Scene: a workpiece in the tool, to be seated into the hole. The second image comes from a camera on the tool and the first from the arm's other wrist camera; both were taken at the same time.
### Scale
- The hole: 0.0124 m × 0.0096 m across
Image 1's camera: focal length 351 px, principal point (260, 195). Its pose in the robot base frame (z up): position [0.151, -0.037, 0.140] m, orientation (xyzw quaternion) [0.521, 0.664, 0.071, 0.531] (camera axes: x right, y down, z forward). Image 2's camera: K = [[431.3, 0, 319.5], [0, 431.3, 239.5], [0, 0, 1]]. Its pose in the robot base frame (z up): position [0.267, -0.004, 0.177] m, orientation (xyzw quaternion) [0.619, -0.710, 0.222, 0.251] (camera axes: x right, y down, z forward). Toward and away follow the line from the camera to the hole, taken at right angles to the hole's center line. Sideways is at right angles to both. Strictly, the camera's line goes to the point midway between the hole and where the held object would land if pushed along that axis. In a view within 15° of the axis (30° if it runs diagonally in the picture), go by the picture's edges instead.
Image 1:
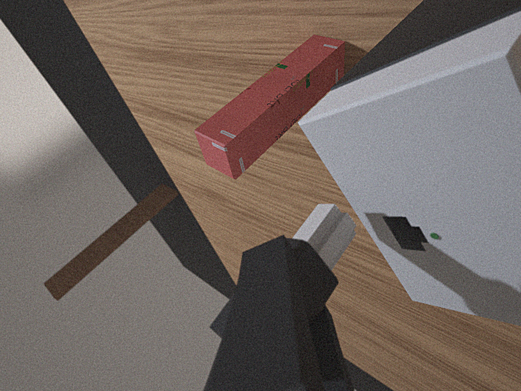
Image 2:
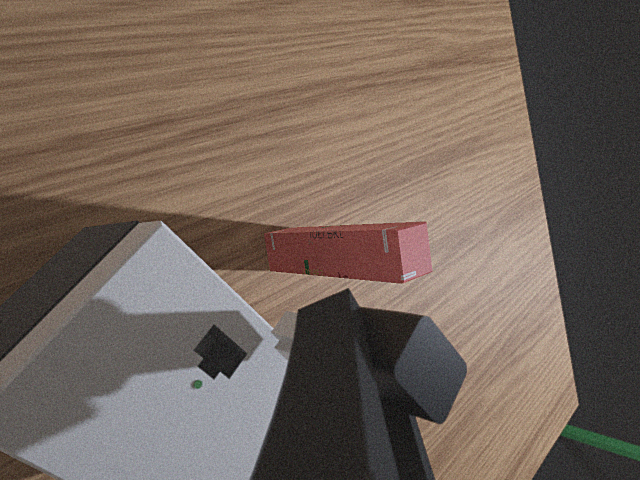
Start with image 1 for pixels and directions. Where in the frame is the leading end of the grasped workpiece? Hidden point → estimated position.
(337, 218)

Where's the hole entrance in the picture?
(403, 233)

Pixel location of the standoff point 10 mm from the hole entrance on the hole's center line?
(385, 260)

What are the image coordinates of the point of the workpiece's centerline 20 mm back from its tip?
(298, 273)

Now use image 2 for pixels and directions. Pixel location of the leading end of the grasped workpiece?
(292, 335)

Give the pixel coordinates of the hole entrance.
(221, 352)

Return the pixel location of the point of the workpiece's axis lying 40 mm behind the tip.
(416, 366)

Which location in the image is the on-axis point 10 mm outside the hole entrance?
(242, 361)

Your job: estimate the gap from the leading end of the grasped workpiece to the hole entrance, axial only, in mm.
5.6 mm

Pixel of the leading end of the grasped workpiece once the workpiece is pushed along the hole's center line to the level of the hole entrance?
(280, 332)

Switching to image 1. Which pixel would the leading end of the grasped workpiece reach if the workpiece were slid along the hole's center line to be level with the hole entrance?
(347, 205)

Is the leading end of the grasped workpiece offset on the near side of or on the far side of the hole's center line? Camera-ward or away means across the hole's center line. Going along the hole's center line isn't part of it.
Far side

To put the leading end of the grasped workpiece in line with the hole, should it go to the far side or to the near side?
Near side

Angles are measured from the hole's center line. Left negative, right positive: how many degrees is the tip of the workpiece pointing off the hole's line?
-3°

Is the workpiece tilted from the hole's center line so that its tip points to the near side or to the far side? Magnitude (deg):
Near side, 2 degrees

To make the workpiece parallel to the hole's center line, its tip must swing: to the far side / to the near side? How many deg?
Far side, 2 degrees

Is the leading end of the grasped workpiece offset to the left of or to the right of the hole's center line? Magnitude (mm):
Left, 16.4 mm

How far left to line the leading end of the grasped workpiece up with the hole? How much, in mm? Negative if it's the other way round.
-16.4

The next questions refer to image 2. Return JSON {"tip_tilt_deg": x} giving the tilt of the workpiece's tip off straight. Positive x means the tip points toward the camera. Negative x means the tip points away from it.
{"tip_tilt_deg": -3}

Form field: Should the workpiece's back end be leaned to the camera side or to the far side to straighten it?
The back end should be leaned 3° to the far side.
